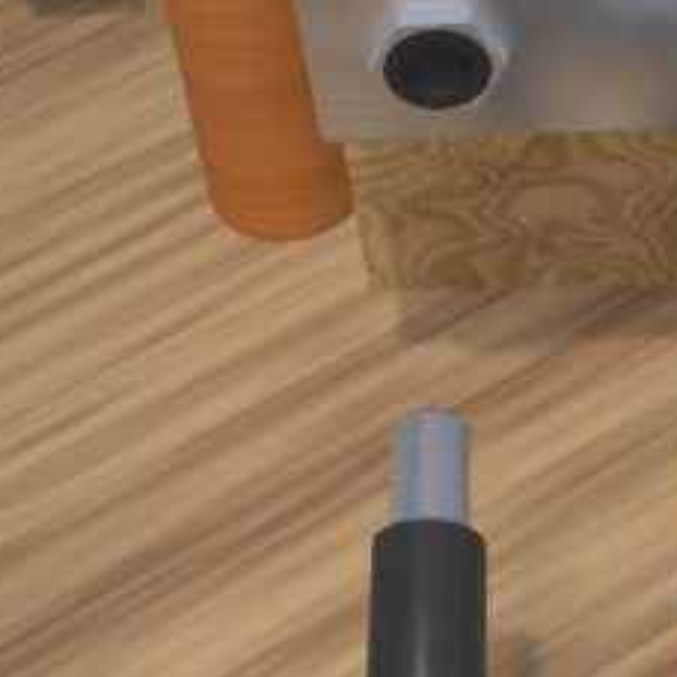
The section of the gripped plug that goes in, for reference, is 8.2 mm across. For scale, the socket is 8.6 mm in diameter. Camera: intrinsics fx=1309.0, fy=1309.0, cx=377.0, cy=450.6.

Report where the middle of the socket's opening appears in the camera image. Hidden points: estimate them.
(437, 70)
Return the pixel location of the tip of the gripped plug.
(431, 422)
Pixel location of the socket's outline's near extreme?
(438, 44)
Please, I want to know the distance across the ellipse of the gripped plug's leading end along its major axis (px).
55 px
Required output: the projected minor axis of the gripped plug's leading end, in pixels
27 px
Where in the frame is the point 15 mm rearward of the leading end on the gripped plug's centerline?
(428, 553)
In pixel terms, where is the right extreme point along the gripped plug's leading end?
(458, 422)
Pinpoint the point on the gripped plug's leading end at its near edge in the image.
(431, 408)
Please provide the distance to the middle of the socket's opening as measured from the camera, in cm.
16.5 cm
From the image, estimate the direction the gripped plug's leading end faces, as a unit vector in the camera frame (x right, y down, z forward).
[0.04, -0.88, 0.47]
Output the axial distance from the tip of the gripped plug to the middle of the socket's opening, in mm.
47.9 mm
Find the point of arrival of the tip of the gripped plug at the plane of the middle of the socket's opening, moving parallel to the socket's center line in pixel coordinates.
(438, 80)
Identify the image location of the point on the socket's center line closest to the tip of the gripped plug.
(430, 414)
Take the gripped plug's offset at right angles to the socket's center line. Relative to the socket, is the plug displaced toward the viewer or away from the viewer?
Away from the viewer
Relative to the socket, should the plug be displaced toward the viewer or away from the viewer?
Toward the viewer
